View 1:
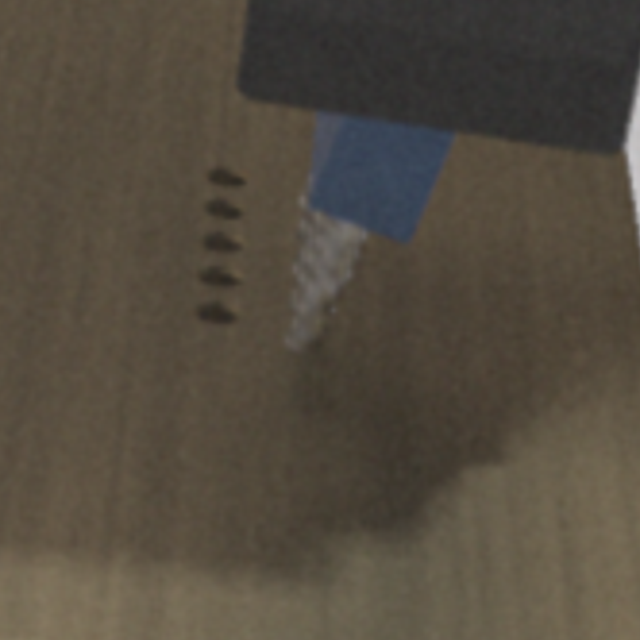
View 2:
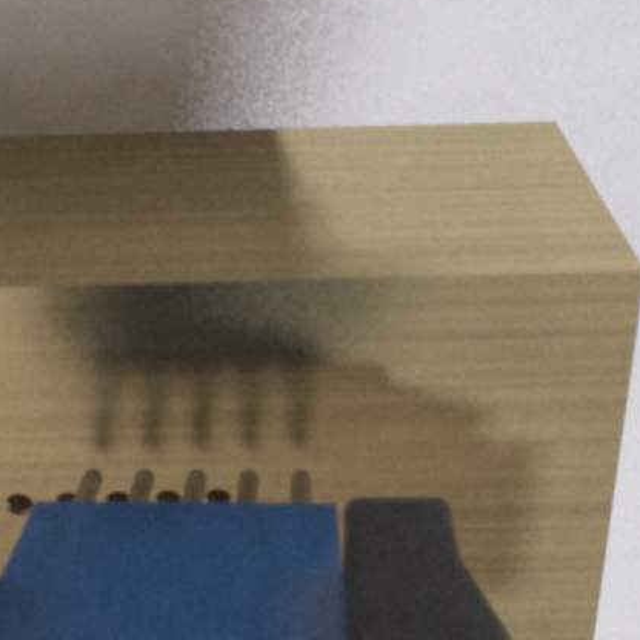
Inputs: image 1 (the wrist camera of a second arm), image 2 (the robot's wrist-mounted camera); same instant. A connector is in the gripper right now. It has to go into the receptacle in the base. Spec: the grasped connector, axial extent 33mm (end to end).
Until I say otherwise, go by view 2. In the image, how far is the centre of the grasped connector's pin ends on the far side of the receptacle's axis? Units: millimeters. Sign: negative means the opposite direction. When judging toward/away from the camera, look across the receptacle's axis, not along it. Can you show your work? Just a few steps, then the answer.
View 2: leading end at (196, 478), receptacle at (118, 502)
View 1: leading end at (307, 273), receptacle at (223, 242)
Let g be the gap along the axis, d the offset away from view 2's camera, and s the offset to the right in view 2
s ≈ 7.4 mm
In view 2 it looks -3.2 mm out along the axis: 0.73 g + 0.68 d - 0.03 s = -3.2
In view 1 it looks 5.2 mm across the axis (right is positive): -0.98 d - 0.19 s = 5.2
Solving: g = 2.2 mm, d = -6.7 mm
=> -6.7
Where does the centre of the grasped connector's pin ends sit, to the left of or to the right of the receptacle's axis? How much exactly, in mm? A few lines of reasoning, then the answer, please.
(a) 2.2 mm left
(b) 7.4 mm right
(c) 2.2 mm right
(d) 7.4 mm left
Leading end at (196, 478), receptacle at (118, 502)
Gap along the axis ≈ 2.2 mm
Pushed straight in, it lands at (198, 461)
Its miss has a component of 73.1 px right
Scale that way ≈ 9.94 px/mm
Offset = 73.1 / 9.94 = 7.4 mm
=> b
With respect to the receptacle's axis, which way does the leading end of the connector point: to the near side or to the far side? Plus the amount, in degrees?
far side, 16 degrees
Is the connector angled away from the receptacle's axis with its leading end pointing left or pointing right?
right
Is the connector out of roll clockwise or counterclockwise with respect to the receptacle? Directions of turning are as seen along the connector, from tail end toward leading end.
clockwise
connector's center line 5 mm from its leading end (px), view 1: (337, 200)
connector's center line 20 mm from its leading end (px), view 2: (171, 613)
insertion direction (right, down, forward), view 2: [0.00, -0.40, 0.92]
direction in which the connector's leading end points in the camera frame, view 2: [0.01, -0.13, 0.99]
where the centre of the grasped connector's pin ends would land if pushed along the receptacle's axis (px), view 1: (304, 307)
